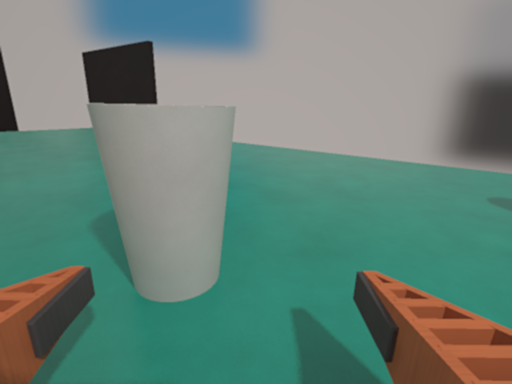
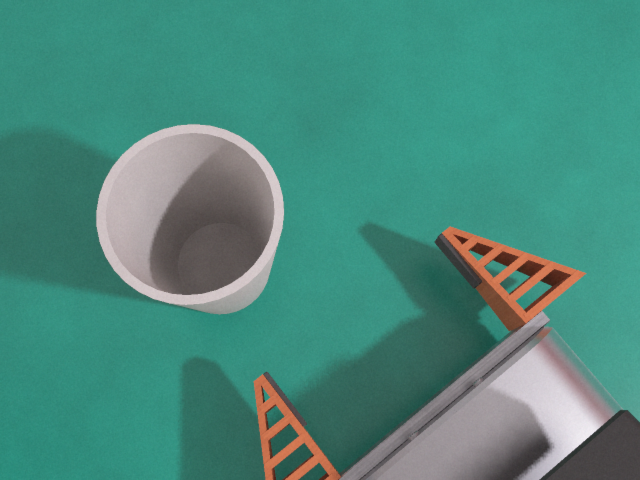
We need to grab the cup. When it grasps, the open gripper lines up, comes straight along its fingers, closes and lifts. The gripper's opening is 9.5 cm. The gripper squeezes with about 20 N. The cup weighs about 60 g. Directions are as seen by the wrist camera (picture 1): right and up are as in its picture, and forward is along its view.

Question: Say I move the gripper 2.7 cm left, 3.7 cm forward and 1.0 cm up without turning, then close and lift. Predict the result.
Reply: A finger catches its edge, and pushes it aside.

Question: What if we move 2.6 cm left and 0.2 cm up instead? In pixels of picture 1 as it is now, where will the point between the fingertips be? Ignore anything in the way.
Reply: (153, 276)

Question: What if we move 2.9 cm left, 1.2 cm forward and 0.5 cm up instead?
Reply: (156, 260)
